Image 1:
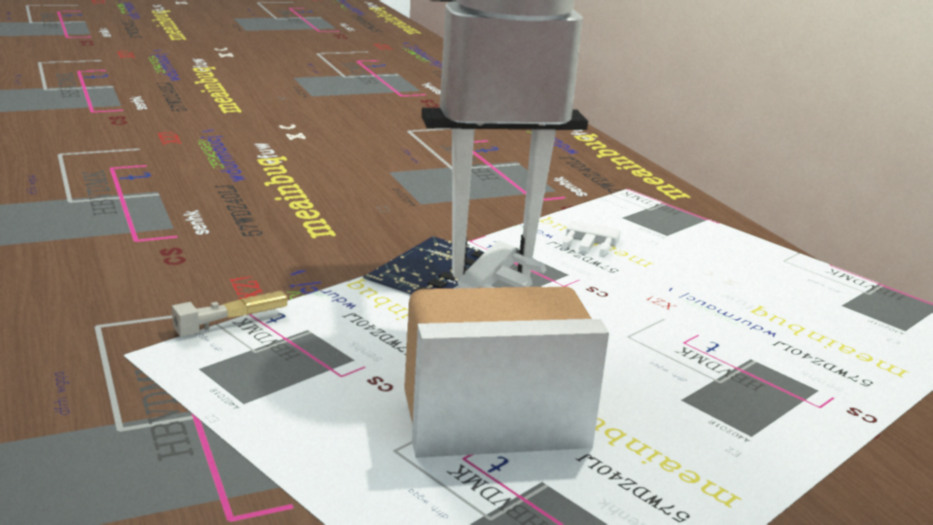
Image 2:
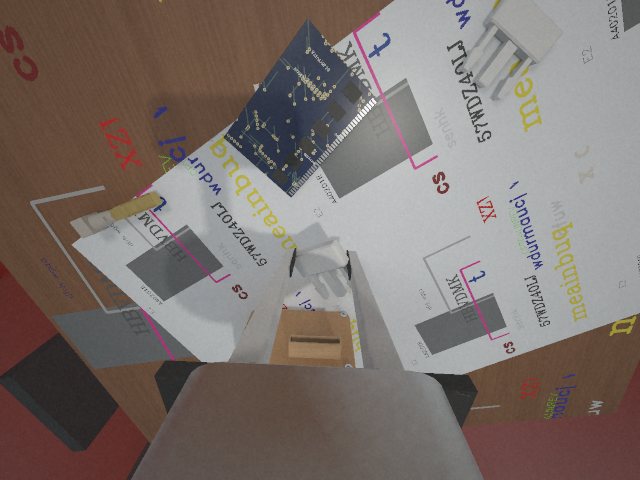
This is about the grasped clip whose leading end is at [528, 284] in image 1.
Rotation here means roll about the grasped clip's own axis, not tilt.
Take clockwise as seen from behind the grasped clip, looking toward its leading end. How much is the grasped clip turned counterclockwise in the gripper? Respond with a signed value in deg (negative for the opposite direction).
-28.6
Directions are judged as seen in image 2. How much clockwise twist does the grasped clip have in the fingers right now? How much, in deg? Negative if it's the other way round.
+28.6
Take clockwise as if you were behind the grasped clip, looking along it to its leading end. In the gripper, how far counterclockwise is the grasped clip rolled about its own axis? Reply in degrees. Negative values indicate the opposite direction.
-28.6
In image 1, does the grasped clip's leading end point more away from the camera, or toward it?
Toward
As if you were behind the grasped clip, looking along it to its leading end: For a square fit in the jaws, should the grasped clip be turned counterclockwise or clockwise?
Counterclockwise
